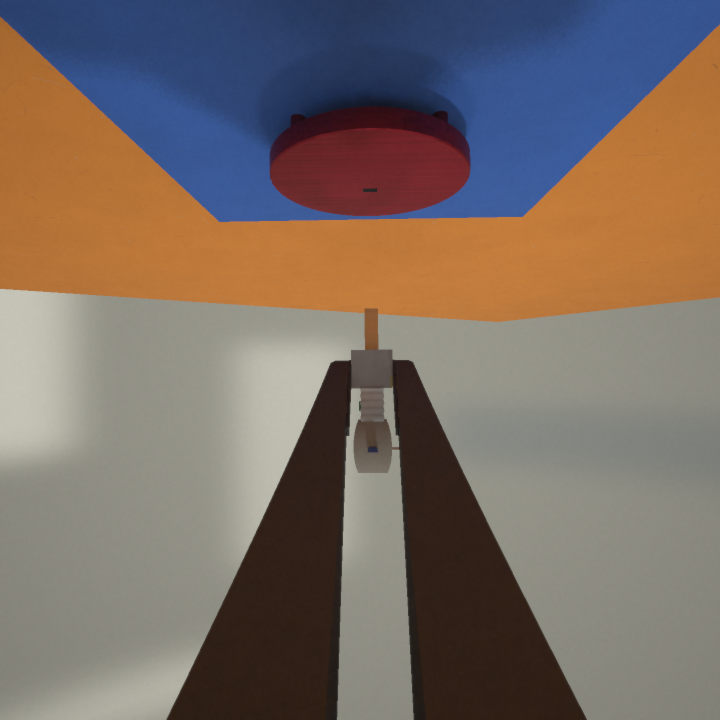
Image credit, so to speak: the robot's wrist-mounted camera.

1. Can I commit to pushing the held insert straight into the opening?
Yes. It's lined up and straight, so push it straight in.

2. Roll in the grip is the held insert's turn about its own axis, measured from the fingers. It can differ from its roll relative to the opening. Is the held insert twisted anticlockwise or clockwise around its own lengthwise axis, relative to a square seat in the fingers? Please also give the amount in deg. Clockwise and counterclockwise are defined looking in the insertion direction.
Hard to tell from this view: somewhere between 15 deg clockwise and 20 deg anticlockwise. I'd look again from closer, or from another side.
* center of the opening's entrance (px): (369, 190)
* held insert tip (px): (371, 309)
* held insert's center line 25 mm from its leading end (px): (371, 376)
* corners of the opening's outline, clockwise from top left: (362, 188), (377, 188), (376, 191), (362, 192)
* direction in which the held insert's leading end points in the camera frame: [-0.01, -1.00, 0.01]
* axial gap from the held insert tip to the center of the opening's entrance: 44.2 mm
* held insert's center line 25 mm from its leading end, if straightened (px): (371, 376)
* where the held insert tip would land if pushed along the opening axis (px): (369, 190)
